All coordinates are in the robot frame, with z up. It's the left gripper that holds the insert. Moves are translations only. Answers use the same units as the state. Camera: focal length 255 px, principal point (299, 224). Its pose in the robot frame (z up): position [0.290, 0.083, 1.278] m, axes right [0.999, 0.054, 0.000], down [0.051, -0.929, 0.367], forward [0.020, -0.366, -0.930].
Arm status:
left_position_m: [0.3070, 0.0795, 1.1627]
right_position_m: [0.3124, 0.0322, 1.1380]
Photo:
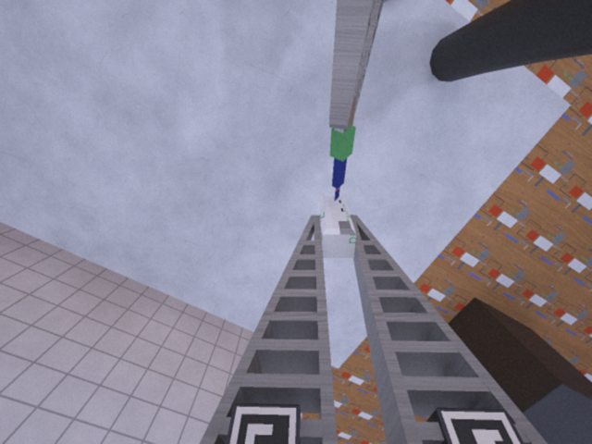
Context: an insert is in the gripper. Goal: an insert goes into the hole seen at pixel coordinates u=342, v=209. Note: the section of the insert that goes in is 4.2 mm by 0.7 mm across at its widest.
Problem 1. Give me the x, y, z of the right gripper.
[0.3124, 0.0322, 1.1380]
